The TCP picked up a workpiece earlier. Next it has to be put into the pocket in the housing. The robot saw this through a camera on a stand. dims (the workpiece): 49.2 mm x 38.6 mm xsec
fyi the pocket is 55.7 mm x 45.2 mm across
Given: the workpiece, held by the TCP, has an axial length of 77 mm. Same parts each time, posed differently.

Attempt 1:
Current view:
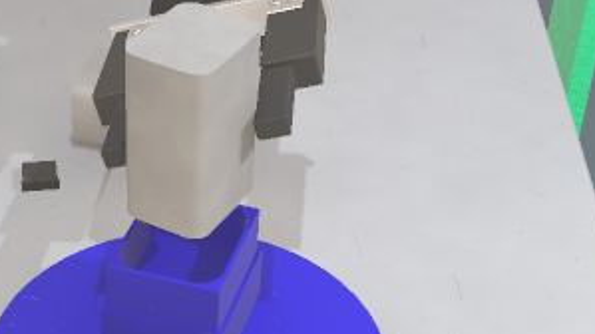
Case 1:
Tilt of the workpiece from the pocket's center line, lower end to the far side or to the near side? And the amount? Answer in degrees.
0 degrees

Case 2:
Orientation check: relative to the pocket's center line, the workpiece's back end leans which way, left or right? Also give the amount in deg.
0 degrees

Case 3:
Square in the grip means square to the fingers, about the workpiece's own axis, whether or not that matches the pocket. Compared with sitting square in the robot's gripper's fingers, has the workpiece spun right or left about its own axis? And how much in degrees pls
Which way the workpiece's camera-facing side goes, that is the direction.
26 degrees left

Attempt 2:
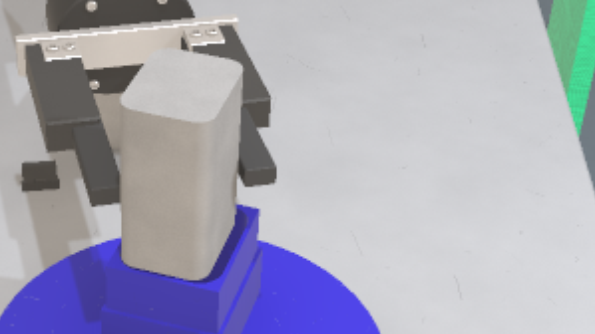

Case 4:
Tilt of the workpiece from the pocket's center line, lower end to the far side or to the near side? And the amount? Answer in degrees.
0 degrees

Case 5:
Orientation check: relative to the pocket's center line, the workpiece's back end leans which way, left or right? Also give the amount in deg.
0 degrees

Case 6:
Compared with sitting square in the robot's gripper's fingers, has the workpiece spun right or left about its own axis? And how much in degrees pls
32 degrees left
